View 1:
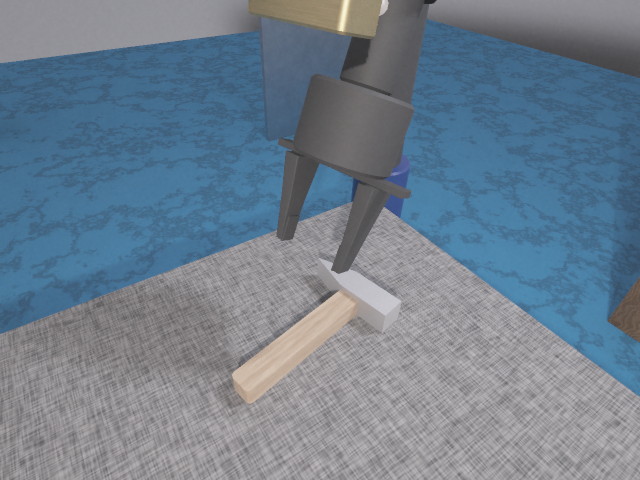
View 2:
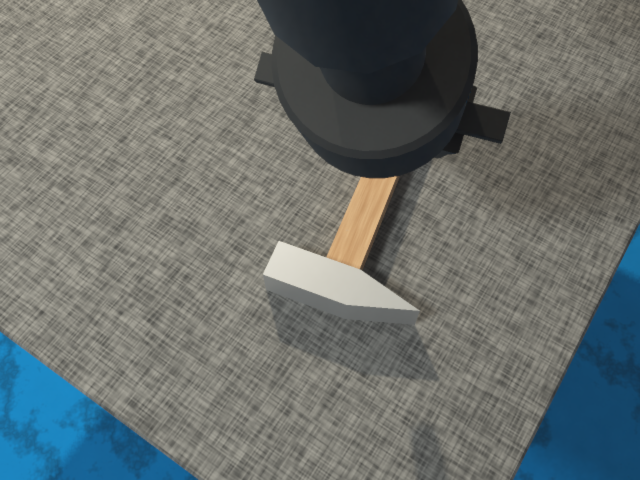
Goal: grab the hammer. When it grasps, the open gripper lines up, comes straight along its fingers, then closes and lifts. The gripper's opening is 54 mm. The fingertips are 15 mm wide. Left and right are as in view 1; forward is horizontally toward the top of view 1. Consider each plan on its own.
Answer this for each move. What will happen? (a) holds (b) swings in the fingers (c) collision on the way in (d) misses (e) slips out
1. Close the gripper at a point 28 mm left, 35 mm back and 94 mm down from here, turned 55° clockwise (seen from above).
c
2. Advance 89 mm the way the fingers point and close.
d
